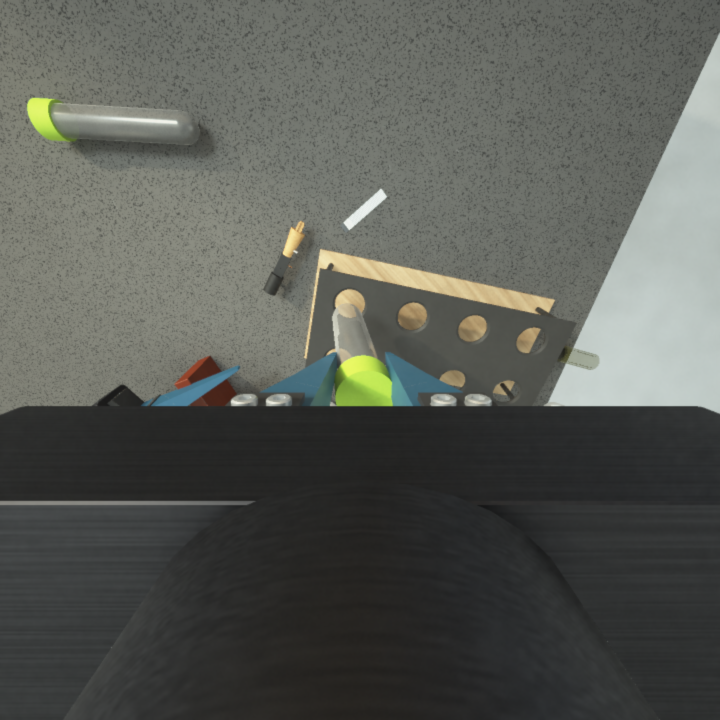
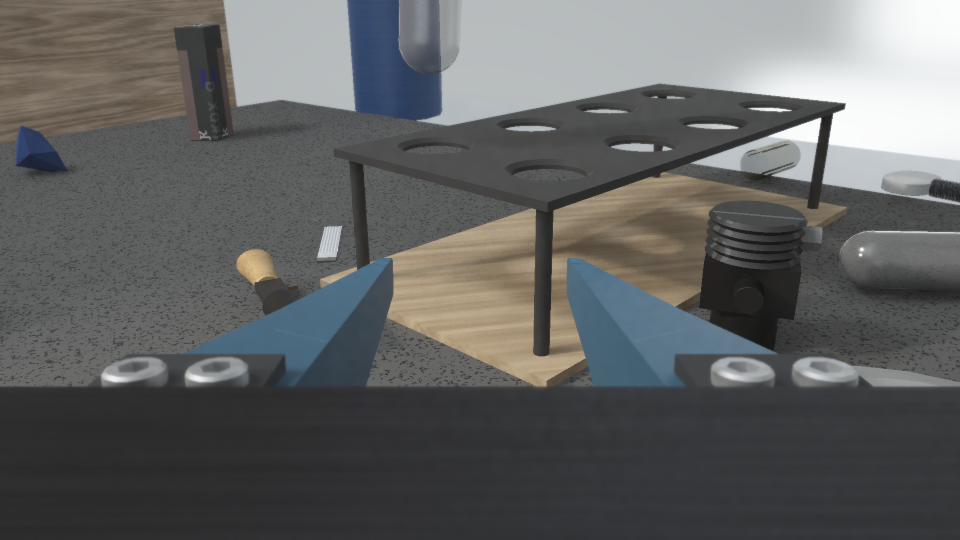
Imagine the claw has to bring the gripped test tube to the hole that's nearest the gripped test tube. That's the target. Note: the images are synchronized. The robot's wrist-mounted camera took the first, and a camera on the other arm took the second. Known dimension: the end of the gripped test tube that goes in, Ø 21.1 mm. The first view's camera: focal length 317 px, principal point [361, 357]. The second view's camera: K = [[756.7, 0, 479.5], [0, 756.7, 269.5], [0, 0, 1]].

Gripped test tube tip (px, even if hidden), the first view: [346, 313]
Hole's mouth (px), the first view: [349, 304]
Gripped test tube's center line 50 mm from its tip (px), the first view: [352, 340]
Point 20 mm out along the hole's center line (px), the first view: [349, 312]
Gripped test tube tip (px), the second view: [428, 73]
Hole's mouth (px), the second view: [435, 145]
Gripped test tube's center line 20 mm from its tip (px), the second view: [430, 12]
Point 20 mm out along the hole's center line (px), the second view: [434, 88]
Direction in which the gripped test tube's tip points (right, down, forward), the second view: [-0.05, 0.96, 0.27]
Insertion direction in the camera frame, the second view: [0.01, 0.93, 0.37]
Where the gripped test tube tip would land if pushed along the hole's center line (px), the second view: [431, 145]
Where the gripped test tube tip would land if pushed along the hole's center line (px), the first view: [347, 303]
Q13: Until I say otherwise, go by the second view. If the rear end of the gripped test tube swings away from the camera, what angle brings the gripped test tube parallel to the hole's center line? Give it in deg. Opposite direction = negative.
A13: -6
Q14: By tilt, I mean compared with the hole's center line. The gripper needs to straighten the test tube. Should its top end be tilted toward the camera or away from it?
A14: toward
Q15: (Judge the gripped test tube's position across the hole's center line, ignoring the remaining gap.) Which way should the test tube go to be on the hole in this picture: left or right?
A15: right
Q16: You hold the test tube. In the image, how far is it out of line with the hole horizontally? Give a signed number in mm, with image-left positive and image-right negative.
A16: +1.7 mm
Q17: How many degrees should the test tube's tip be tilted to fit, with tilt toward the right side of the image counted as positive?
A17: 3°
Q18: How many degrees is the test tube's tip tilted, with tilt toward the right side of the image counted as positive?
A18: -3°
